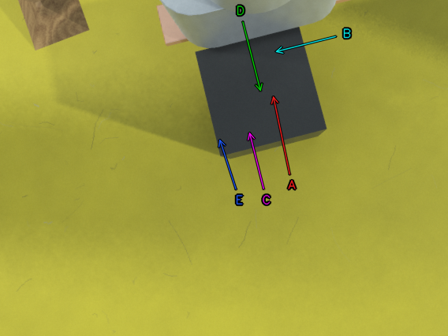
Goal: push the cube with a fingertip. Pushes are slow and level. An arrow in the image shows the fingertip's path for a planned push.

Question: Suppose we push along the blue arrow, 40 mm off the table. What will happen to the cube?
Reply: It slides, and turns clockwise by about 10° (seen from above).
